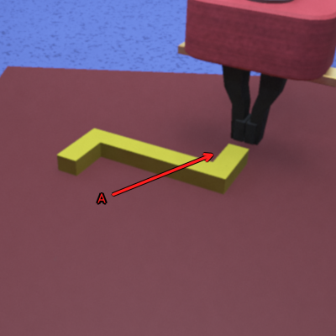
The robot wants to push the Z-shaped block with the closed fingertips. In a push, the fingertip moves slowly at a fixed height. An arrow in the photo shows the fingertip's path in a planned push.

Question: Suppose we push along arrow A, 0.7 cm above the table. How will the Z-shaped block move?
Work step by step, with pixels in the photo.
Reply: The push goes from (113, 194) to (211, 154).
In the photo, it goes mostly right.
The center of mass is at (155, 159).
The push's line passes below the center of mass.
Pushing right, below the center of mass, turns it counterclockwise.
Answer: It slides, and turns counterclockwise by about 25° (seen from above).
